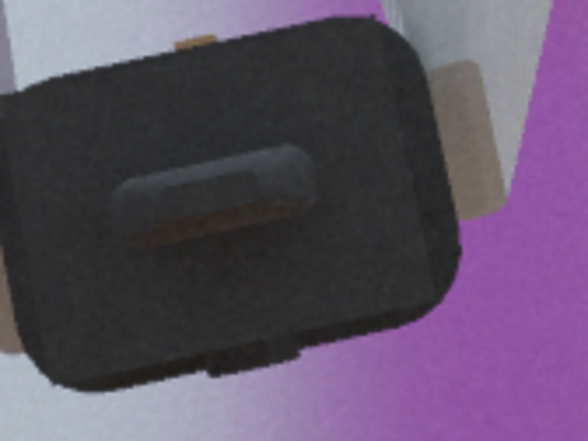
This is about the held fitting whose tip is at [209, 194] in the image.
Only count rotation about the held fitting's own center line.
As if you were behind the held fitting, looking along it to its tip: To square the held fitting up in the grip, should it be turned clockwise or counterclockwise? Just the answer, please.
clockwise
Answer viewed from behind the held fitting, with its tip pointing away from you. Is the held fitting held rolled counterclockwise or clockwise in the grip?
counterclockwise
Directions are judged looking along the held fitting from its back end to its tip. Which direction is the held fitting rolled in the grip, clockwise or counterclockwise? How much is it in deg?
counterclockwise, 4°
